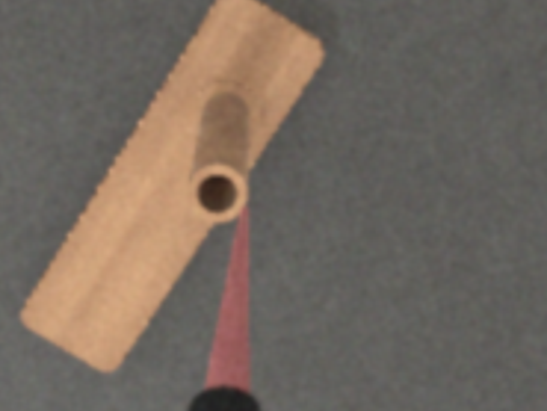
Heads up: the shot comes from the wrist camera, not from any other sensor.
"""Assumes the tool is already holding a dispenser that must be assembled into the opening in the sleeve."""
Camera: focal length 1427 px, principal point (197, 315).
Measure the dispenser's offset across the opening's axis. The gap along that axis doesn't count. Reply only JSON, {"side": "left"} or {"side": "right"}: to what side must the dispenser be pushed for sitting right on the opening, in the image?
{"side": "left"}

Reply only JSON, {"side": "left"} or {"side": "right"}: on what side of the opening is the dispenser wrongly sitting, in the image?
{"side": "right"}

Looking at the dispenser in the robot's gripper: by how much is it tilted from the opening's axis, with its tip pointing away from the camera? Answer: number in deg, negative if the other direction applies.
-11

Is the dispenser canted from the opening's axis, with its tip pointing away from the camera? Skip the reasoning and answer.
no
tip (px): (244, 208)
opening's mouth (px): (217, 193)
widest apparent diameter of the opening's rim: 41 px
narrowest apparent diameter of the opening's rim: 40 px
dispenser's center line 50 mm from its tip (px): (227, 391)
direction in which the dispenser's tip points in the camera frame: [0.07, -0.52, 0.85]
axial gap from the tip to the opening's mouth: 3.1 mm
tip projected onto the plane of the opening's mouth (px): (244, 203)
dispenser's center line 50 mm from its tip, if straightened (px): (238, 323)
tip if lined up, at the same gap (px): (216, 199)
